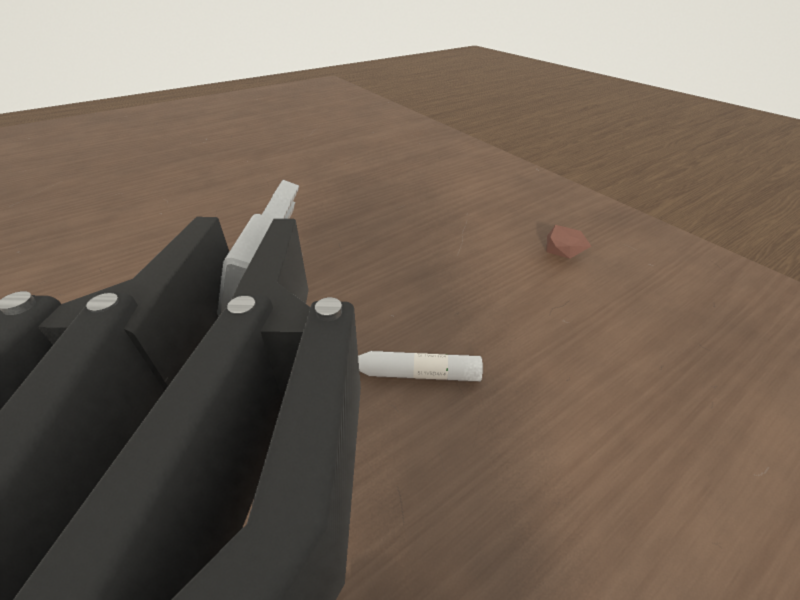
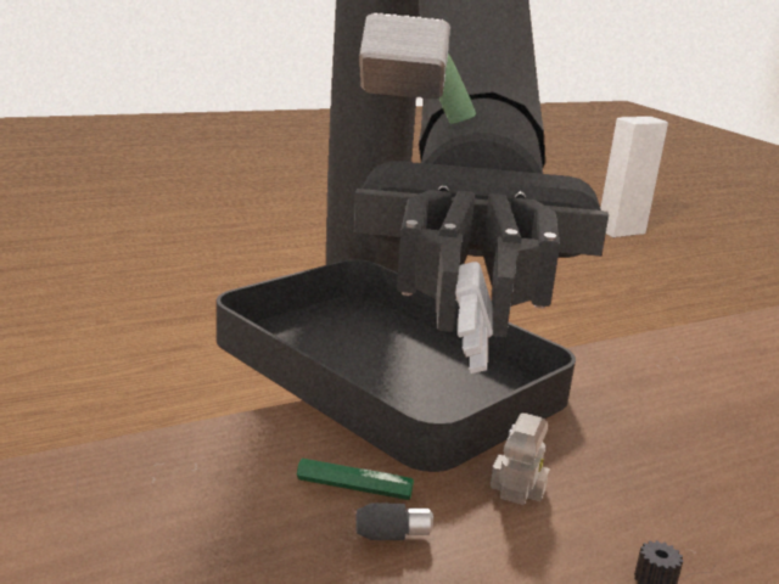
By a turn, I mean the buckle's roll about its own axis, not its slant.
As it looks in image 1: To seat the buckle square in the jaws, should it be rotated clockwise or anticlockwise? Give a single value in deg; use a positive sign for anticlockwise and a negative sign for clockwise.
21
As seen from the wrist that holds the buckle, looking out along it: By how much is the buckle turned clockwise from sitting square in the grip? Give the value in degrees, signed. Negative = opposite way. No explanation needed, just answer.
21
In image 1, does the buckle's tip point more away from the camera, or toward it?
away
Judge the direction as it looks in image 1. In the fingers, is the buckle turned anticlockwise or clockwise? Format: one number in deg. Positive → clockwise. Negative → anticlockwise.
21
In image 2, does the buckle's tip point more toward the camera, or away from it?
toward
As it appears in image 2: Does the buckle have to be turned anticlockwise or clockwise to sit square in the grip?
clockwise
